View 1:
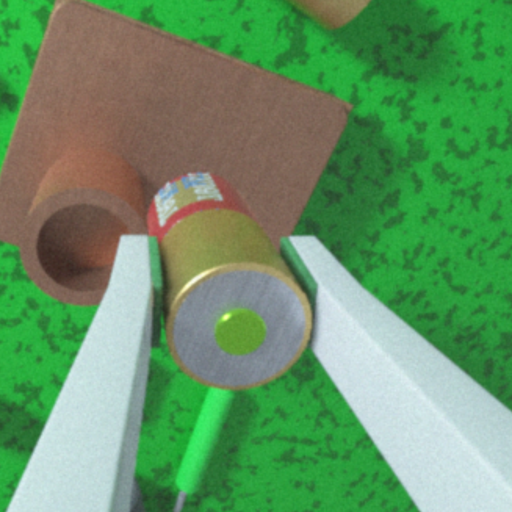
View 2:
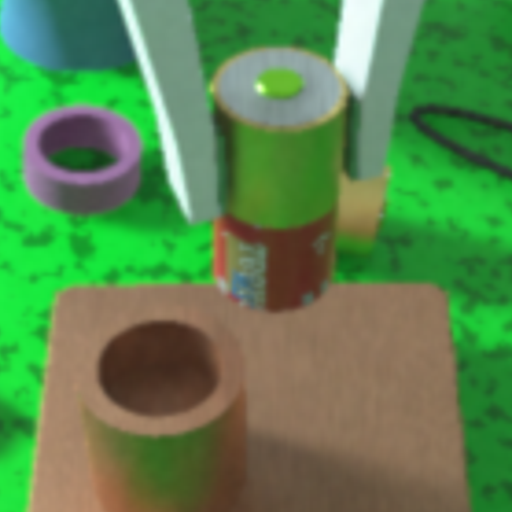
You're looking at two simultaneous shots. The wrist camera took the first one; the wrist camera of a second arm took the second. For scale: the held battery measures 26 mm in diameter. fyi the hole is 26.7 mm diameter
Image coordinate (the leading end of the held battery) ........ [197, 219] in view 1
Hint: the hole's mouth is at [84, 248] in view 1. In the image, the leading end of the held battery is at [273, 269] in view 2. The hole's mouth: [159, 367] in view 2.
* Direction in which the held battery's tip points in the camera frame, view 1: [-0.04, -0.30, 0.95]
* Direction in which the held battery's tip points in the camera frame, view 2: [0.06, 0.66, 0.75]
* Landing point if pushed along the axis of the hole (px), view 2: [273, 292]
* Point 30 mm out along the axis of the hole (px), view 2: [150, 268]
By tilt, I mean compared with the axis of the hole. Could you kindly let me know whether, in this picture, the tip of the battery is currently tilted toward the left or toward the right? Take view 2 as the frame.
The tip is tilted toward the left.
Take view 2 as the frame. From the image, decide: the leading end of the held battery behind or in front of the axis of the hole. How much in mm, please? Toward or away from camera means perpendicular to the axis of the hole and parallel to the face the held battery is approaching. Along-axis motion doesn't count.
20.1 mm behind
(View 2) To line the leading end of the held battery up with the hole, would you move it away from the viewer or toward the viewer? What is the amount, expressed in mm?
20.1 mm toward
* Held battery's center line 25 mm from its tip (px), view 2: [276, 183]
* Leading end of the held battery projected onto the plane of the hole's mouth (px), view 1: [194, 209]
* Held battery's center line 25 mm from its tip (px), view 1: [214, 264]
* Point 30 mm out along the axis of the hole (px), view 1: [75, 307]
